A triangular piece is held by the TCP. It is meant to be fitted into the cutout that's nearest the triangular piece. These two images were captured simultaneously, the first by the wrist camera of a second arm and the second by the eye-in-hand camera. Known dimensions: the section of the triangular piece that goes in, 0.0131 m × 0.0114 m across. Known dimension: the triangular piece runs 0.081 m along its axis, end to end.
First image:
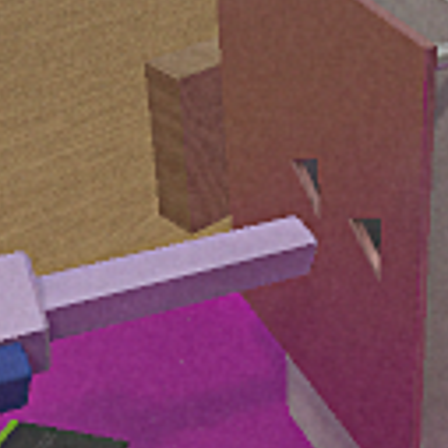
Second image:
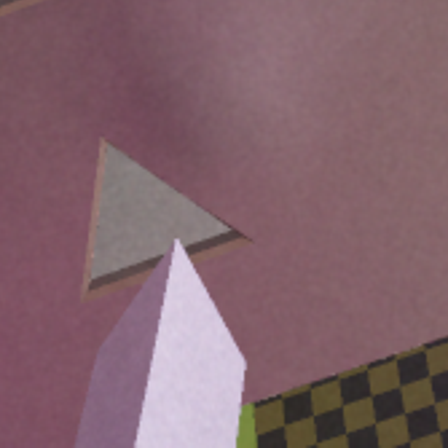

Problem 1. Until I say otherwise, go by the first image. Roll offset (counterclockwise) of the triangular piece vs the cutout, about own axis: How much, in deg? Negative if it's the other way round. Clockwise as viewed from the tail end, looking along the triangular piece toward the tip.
-25
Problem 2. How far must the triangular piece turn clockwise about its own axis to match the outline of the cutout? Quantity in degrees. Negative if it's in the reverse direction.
-25
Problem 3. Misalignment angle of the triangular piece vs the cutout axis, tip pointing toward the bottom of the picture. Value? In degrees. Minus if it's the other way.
3
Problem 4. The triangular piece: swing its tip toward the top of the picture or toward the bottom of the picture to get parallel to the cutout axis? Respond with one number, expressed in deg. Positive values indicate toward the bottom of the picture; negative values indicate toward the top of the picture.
-3
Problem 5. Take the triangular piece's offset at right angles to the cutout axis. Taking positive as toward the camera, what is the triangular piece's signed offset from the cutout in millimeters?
+2.6 mm
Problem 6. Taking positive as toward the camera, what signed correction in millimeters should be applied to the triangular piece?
-2.6 mm
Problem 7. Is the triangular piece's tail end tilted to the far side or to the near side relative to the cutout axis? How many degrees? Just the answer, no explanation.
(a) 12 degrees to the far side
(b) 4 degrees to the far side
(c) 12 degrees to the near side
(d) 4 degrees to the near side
b
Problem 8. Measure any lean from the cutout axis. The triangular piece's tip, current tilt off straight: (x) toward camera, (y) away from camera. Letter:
x
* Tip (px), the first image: (309, 243)
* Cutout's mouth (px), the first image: (368, 239)
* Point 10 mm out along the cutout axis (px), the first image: (329, 251)
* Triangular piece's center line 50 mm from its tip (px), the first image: (71, 302)
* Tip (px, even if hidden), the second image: (174, 313)
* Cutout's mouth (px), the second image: (145, 227)
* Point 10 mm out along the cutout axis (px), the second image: (136, 291)
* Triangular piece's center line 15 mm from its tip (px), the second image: (154, 415)
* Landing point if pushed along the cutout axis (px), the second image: (184, 215)
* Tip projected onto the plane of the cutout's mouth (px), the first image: (369, 225)
